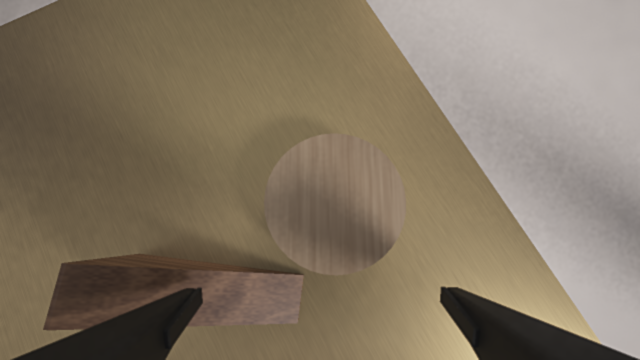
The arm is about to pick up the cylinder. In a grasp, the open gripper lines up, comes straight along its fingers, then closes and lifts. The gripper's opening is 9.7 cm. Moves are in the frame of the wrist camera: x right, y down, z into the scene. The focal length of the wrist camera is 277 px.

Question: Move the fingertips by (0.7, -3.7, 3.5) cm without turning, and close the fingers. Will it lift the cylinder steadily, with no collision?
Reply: Yes

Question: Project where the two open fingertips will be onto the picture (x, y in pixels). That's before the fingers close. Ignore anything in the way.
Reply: (244, 199) and (425, 198)

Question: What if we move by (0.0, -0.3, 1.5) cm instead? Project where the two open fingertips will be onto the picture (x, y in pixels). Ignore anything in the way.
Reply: (216, 275) and (426, 274)

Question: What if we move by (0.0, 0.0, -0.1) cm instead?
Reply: (201, 296) and (441, 295)

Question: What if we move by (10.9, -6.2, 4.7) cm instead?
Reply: (425, 155) and (593, 154)

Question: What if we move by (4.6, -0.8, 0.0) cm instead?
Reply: (314, 275) and (551, 274)

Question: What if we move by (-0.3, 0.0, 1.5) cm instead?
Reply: (209, 281) and (418, 280)

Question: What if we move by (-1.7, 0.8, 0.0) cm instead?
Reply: (162, 313) and (399, 312)

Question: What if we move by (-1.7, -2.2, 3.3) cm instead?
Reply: (196, 227) and (380, 226)

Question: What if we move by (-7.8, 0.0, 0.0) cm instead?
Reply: (12, 294) and (248, 293)
